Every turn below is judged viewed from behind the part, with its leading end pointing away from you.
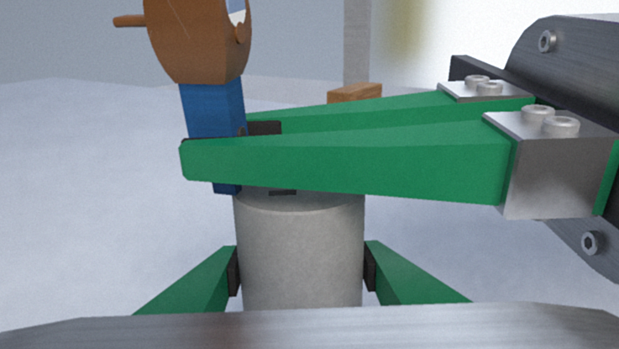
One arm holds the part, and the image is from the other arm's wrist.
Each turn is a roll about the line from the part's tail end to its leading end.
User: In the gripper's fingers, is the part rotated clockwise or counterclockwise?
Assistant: clockwise
